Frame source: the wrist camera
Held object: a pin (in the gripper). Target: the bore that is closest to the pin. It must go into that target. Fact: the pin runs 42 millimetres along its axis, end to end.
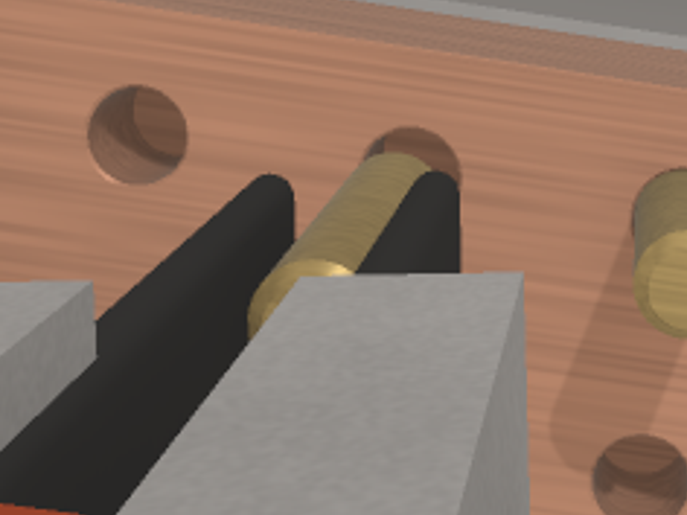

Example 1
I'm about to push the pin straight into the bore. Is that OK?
Yes. It's lined up and straight, so slide it straight in.
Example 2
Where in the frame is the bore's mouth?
[409, 178]
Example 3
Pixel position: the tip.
[396, 198]
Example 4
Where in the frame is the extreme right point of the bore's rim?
[459, 178]
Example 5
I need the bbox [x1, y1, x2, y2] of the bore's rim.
[360, 129, 459, 227]
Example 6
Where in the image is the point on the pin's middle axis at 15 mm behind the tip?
[371, 237]
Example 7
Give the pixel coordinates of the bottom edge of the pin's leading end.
[396, 234]
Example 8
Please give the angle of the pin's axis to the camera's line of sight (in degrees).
19
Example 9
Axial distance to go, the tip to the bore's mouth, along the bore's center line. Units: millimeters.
9.4 mm
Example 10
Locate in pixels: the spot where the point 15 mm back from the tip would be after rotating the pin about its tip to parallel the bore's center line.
[371, 235]
